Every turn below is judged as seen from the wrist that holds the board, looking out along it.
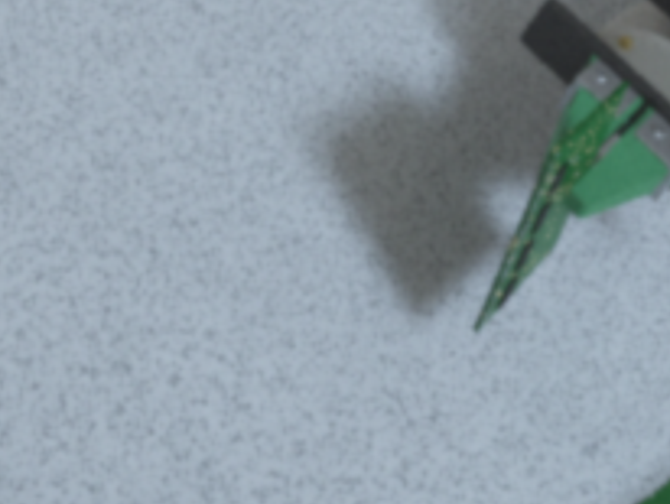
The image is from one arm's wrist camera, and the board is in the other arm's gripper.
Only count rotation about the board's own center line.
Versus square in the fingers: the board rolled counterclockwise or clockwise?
clockwise
